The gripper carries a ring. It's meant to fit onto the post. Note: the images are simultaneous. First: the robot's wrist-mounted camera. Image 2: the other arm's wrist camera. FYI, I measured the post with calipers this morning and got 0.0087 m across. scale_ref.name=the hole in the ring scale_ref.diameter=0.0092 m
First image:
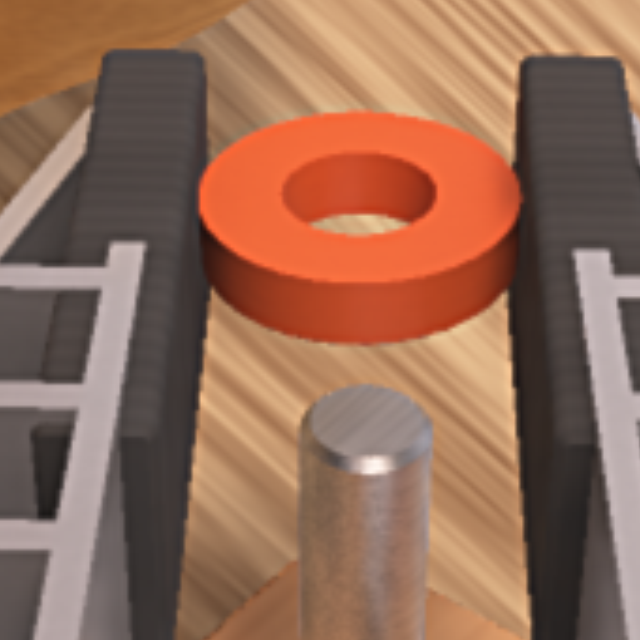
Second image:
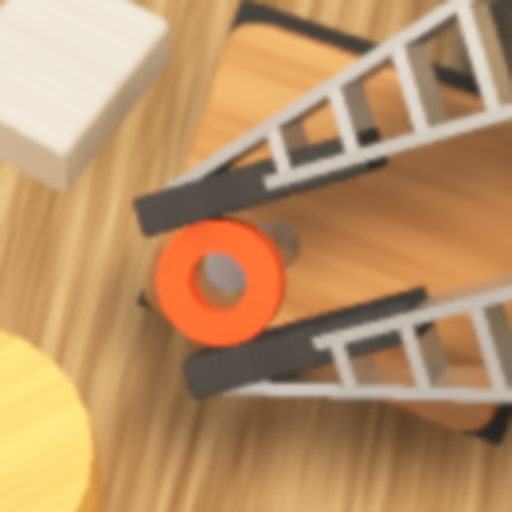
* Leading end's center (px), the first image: (359, 255)
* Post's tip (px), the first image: (366, 420)
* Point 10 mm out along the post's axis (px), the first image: (368, 298)
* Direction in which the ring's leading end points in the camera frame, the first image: [0.02, 0.85, 0.52]
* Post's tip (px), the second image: (229, 268)
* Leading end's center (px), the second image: (225, 278)
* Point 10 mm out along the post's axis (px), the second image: (214, 275)
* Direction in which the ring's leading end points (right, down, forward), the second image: [0.34, -0.13, 0.93]
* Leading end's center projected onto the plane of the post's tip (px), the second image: (248, 267)
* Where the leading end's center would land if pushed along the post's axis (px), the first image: (356, 452)

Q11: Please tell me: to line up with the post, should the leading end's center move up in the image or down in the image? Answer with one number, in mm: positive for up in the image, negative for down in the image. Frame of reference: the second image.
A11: -0.3

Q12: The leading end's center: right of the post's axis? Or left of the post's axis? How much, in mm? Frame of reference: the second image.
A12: Right, 3.2 mm

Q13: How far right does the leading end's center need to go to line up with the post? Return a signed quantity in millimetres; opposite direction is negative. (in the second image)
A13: -3.2
